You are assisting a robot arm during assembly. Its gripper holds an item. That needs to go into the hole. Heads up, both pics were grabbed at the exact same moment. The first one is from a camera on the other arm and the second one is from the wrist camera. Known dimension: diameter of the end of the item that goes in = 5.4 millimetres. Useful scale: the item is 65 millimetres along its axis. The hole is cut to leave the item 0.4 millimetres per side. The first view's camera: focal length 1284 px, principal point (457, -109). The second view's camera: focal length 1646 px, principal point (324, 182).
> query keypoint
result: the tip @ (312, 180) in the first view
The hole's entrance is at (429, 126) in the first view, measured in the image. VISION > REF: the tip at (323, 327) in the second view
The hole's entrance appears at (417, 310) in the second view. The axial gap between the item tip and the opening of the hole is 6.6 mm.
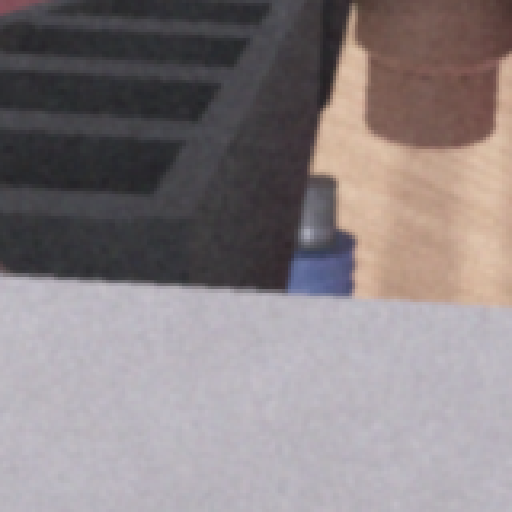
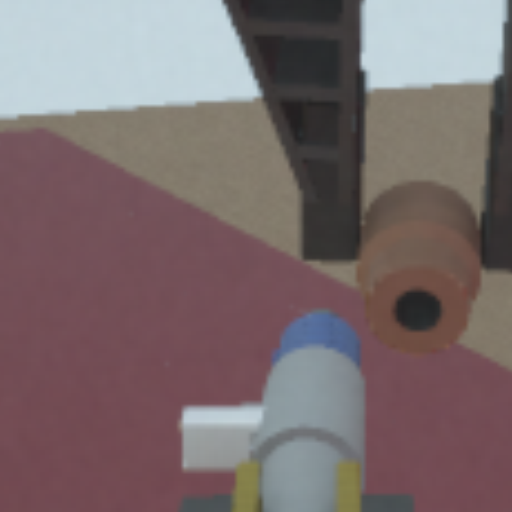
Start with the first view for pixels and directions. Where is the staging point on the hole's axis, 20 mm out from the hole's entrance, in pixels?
(417, 302)
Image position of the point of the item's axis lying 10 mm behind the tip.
(309, 271)
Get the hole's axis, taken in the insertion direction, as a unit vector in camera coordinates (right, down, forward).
[0.07, -0.98, -0.18]
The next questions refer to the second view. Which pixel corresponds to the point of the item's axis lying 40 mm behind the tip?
(304, 491)
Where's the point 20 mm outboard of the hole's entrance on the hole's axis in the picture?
(414, 393)
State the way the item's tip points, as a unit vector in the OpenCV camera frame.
[0.05, -0.35, 0.94]
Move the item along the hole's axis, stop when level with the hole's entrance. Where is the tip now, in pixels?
(326, 301)
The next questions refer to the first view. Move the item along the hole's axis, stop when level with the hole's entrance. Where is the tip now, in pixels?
(315, 120)
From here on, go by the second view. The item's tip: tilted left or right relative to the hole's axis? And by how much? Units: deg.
Left, 1 deg
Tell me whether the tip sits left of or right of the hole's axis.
Left
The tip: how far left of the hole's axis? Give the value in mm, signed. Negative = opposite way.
+12
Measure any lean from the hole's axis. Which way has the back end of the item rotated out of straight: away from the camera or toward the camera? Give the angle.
Toward the camera, 5°
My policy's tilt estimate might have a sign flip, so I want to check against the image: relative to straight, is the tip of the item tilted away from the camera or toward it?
The tip is tilted away from the camera.
